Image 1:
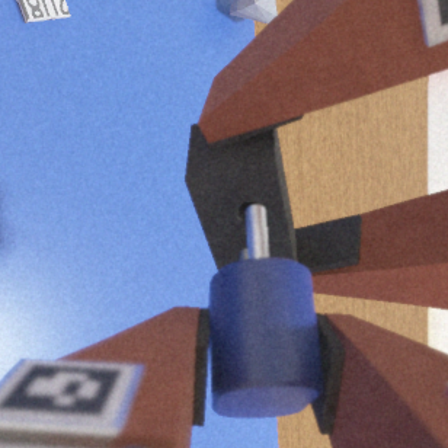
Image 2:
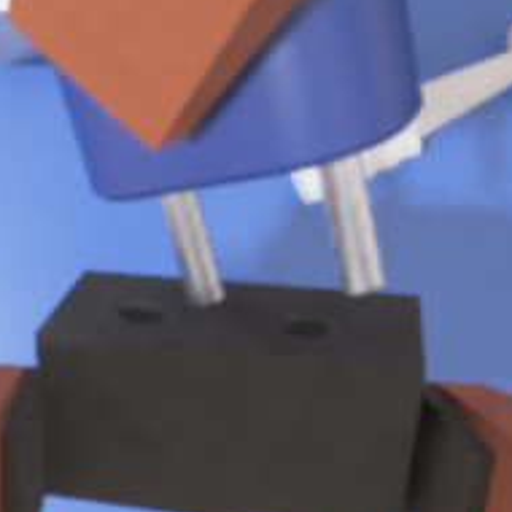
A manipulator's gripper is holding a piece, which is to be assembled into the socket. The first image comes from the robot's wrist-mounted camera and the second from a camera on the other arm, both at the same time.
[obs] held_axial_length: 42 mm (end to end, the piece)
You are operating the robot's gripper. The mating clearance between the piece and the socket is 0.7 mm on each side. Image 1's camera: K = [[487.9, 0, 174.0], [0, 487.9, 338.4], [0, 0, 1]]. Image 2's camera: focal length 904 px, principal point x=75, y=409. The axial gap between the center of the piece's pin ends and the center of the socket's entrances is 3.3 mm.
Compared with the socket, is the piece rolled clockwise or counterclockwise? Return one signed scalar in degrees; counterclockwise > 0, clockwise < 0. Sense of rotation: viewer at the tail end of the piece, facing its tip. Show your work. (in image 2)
Across its tip, its midline runs from x=192, y=303 to x=384, y=287
Matched to the socket, that would run from x=183, y=315 to x=388, y=275
So it's rolled about 17° clockwise
Final answer: -17

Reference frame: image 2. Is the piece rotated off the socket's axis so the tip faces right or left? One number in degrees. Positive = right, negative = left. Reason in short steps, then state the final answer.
Tip at x=281, y=296
20 mm back along its center line: x=238, y=120
If it were straight, that would be at x=297, y=113
The difference has a component of 57.8 px left
At about 9.91 px/mm, that's 57.8 / 9.91 = 5.8 mm
Its tail end leans asin(5.8 / 20) = 17° that way, so its tip points right
Final answer: +17

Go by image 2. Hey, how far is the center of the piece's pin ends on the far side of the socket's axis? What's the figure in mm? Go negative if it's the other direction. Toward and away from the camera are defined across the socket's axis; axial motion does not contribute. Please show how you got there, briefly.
Image 2: tip at x=281, y=296, socket at x=222, y=318
Image 1: tip at x=250, y=231, socket at x=256, y=241
Let g be the gap along the axis, d the offset away from image 2's camera, and s the offset to the right in image 2
s ≈ 6.4 mm
In image 2 it looks 2.8 mm out along the axis: 0.92 g + 0.4 d - 0.01 s = 2.8
In image 1 it looks -1.3 mm across the axis (right is positive): -0.96 d - 0.27 s = -1.3
Solving: g = 3.3 mm, d = -0.4 mm
Final answer: -0.4

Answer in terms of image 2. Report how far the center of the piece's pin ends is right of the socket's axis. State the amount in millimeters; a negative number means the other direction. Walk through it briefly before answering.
Tip at x=281, y=296, socket at x=222, y=318
Gap along the axis ≈ 3.3 mm
Pushed straight in, it lands at x=279, y=323
Its miss has a component of 56.5 px right
Scale that way ≈ 8.82 px/mm
Offset = 56.5 / 8.82 = 6.4 mm
Final answer: +6.4

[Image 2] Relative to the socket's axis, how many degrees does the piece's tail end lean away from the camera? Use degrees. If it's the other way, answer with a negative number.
+1

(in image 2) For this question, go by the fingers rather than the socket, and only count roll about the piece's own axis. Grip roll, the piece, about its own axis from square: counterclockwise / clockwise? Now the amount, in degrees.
clockwise, 1°
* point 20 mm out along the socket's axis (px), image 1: x=256, y=301
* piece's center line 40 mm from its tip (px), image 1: x=262, y=394
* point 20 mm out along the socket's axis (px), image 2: x=232, y=143
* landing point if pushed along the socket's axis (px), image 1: x=250, y=222

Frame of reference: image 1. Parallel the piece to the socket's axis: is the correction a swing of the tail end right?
no

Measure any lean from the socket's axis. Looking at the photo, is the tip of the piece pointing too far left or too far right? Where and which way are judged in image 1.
It's pointing too far left.
